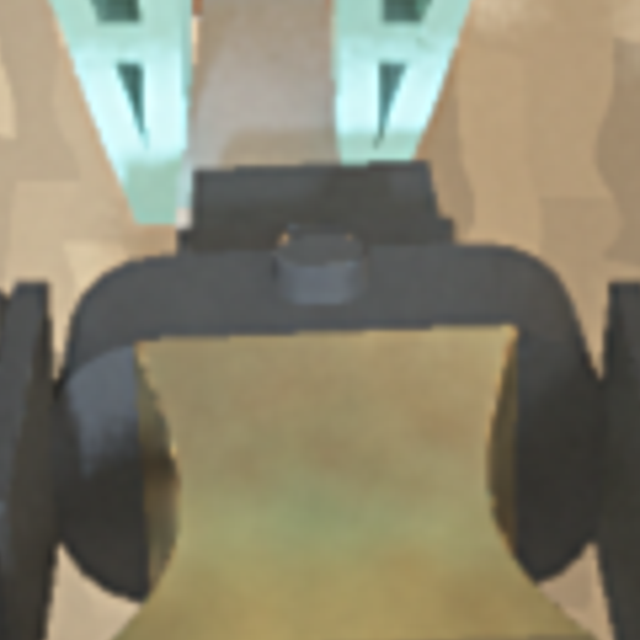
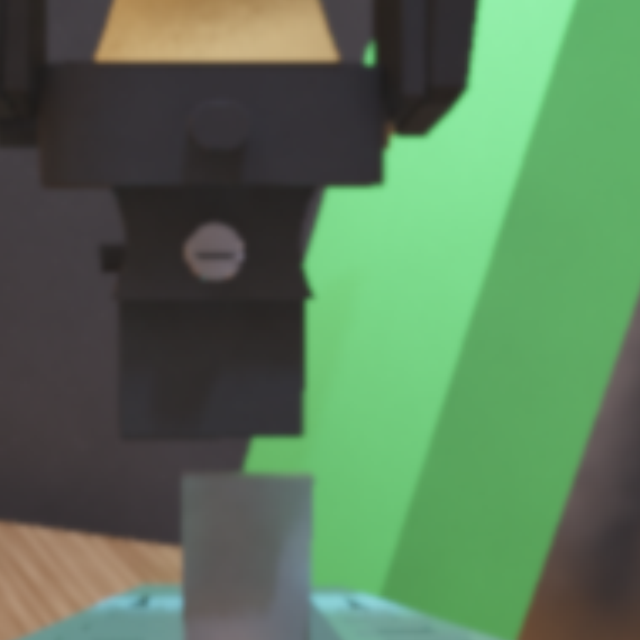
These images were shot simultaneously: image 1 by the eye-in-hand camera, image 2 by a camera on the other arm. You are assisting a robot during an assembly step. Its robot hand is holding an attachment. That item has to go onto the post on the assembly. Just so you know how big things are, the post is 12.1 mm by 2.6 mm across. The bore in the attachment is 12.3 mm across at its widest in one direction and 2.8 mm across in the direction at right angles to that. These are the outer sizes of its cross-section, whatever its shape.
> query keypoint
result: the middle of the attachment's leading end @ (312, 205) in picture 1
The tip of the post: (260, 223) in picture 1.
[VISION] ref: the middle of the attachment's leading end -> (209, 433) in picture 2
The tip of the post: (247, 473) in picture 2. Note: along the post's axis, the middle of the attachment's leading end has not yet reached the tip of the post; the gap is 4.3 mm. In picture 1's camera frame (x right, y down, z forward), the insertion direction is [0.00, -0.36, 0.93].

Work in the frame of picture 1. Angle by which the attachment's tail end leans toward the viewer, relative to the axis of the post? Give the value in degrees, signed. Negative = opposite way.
0
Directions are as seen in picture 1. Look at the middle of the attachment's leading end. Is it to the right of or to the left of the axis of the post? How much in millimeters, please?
Right, 3.7 mm
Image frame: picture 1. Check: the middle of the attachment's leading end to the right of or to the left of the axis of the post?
Right
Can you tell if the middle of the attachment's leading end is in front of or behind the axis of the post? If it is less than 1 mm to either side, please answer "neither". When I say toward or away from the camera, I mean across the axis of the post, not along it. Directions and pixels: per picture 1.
In front
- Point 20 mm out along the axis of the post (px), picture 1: (256, 375)
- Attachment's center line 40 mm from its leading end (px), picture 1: (336, 588)
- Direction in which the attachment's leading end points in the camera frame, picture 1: [-0.01, -0.36, 0.93]
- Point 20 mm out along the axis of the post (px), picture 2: (252, 254)
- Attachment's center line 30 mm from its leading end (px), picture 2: (211, 82)
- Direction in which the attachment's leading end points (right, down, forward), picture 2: [0.00, 0.98, 0.19]
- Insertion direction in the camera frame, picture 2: [-0.01, 0.98, 0.18]
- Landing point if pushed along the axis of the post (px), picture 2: (209, 480)
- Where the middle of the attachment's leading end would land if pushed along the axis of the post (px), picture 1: (311, 178)
